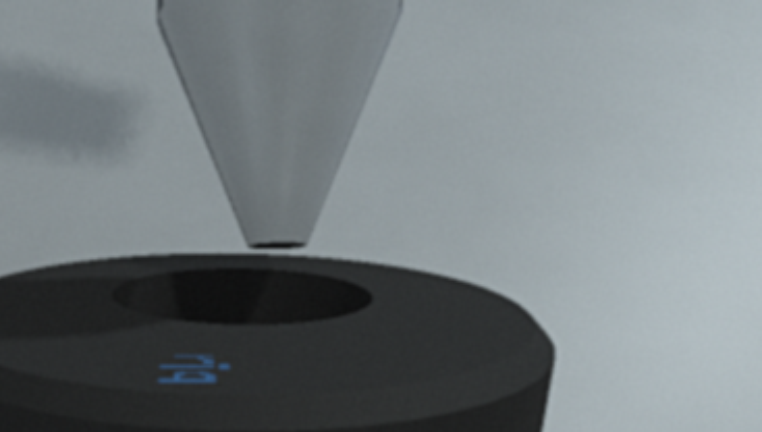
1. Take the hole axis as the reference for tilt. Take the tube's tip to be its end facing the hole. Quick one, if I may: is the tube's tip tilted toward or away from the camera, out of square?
Toward
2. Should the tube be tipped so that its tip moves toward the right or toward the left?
Its tip should move toward the left.
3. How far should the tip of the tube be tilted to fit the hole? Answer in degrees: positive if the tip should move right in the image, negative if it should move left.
-2°
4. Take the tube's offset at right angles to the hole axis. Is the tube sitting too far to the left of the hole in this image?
No
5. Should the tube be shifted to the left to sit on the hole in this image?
Yes
